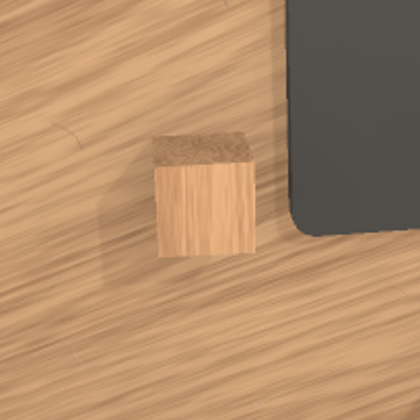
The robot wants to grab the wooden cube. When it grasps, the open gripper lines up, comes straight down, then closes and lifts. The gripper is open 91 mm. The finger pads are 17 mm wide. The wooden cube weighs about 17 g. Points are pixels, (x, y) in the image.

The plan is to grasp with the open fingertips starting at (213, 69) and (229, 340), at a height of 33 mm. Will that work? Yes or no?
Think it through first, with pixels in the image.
Way in: clear.
Between the pads: nothing. They close 2 mm short of it.
Answer: No
